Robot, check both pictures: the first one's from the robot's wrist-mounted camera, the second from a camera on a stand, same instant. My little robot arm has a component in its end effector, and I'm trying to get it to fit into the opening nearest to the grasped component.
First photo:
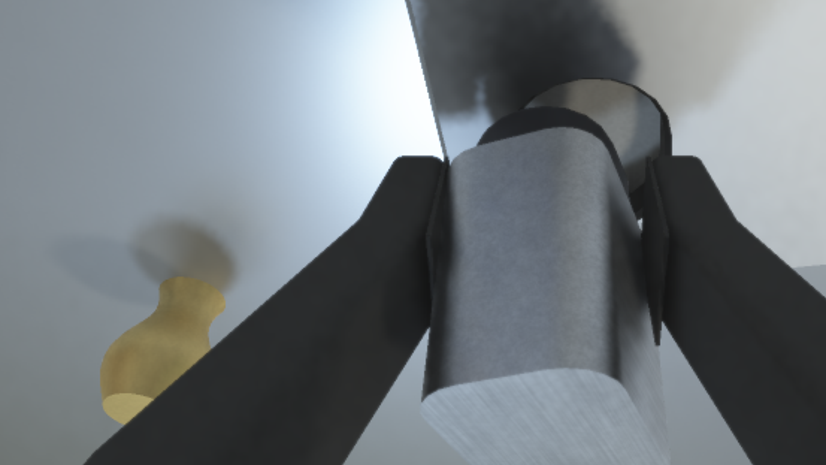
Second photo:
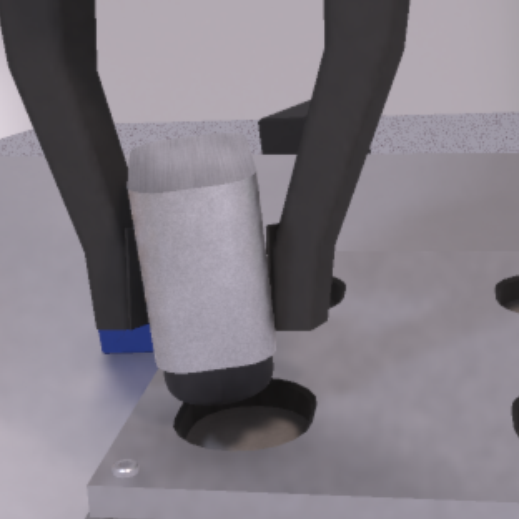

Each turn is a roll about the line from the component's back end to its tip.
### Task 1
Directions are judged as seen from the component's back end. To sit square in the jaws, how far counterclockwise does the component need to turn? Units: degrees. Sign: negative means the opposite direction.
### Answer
-19.0
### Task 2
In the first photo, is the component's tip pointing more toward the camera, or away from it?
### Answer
away
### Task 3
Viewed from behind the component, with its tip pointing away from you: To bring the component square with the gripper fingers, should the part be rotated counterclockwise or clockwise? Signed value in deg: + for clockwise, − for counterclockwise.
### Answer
19.0
